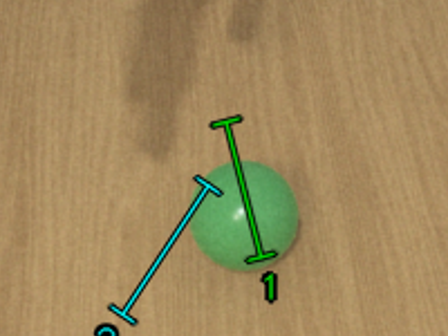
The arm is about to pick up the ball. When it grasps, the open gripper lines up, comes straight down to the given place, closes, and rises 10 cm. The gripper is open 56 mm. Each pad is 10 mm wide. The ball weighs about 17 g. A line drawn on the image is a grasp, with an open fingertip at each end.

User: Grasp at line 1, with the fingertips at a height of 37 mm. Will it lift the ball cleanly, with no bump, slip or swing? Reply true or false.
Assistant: false
